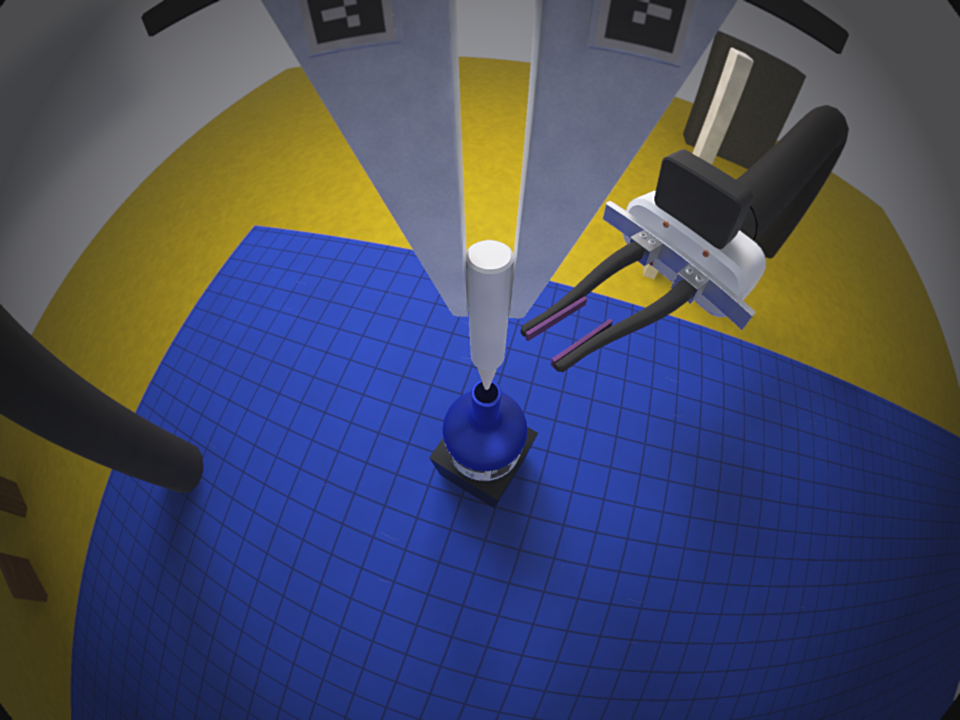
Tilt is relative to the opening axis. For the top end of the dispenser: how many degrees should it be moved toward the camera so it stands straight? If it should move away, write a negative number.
+2°
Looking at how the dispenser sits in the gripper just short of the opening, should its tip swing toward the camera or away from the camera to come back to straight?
Its tip should swing 2° away from the camera.
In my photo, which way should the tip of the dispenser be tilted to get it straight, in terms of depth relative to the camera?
Away from the camera
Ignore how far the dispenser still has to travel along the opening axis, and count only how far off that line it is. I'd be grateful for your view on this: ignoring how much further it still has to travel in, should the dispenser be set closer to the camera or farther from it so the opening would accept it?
closer
